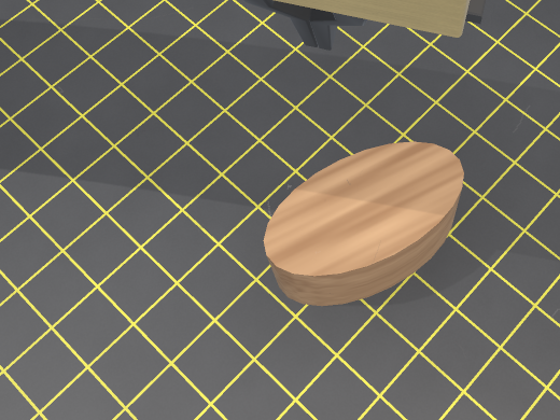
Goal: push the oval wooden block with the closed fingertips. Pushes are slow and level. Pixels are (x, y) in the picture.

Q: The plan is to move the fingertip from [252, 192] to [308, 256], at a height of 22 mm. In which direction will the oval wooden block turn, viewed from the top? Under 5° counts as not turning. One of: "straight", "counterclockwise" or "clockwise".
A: counterclockwise
